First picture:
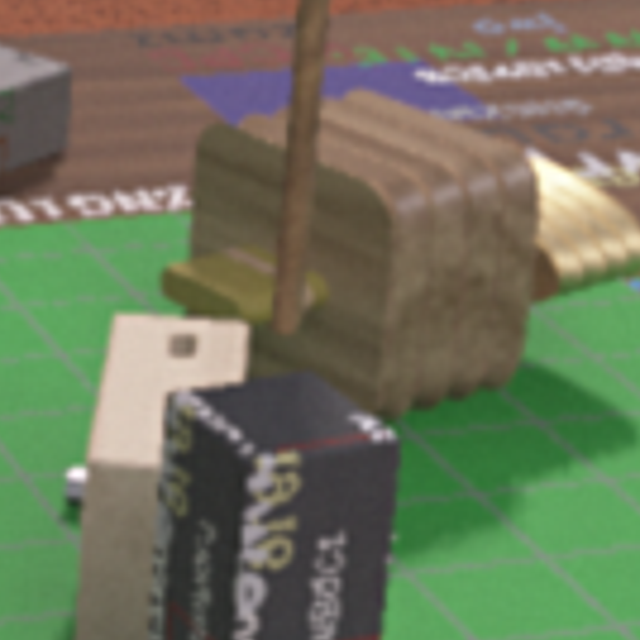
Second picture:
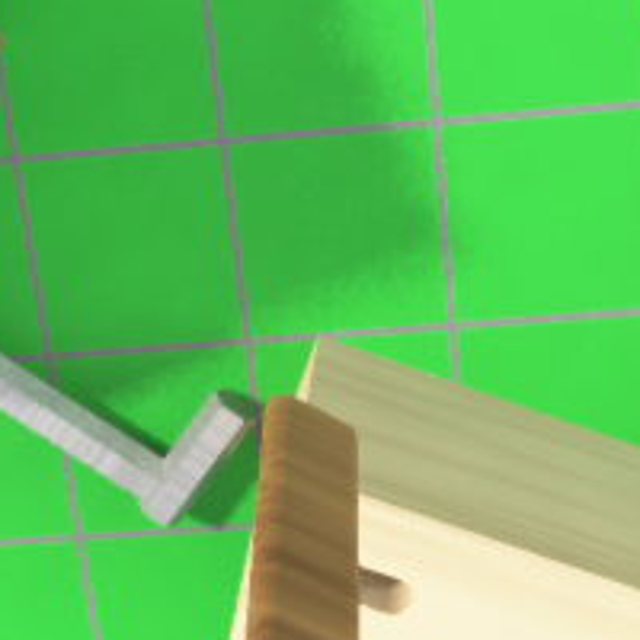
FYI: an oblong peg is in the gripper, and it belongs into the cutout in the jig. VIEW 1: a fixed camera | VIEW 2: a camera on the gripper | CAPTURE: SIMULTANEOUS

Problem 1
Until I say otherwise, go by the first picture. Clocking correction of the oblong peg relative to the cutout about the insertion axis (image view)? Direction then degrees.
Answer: CCW 10 deg
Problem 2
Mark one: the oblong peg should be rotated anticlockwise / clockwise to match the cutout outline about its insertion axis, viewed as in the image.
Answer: anticlockwise
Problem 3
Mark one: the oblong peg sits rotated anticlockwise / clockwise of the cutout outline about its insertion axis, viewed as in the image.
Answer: clockwise
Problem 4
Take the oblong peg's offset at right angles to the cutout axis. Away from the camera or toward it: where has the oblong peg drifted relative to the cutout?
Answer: Away from it
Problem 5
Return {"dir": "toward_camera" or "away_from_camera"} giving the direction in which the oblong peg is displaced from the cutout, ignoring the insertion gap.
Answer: {"dir": "away_from_camera"}
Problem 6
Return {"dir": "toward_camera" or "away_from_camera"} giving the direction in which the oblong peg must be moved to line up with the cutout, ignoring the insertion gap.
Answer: {"dir": "toward_camera"}
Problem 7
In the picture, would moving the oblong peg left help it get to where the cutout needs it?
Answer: Yes
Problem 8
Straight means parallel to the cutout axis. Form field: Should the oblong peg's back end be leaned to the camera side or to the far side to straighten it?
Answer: The back end should be leaned 3° to the far side.
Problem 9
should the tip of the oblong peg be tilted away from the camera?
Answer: no
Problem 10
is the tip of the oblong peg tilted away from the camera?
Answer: yes
